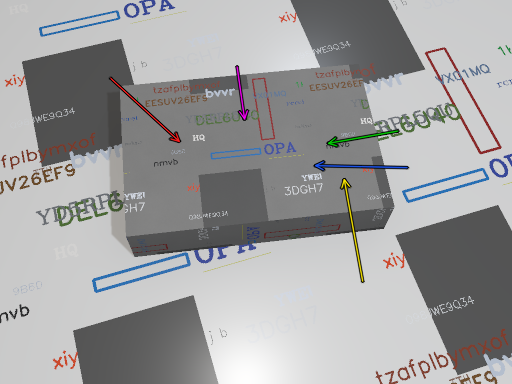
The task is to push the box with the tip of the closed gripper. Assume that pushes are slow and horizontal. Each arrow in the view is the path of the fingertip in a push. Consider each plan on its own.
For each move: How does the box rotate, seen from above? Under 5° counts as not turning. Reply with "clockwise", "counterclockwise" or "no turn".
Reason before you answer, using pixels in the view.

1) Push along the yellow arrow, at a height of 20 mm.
Center of mass: [250, 156]
Path: [362, 281] to [344, 179]
Looking along the push, its line passes 65 mm right of the center of mass.
Pushing on the right turns it counterclockwise.
Answer: counterclockwise

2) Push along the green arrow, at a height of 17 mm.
Center of mass: [250, 156]
Path: [398, 131] to [328, 143]
Looking along the push, its line passes 1 mm right of the center of mass.
That leaves almost no lever to turn it.
Answer: no turn

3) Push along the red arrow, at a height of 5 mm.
Center of mass: [250, 156]
Path: [110, 78] to [179, 141]
Looking along the push, its line passes 24 mm right of the center of mass.
Pushing on the right turns it counterclockwise.
Answer: counterclockwise
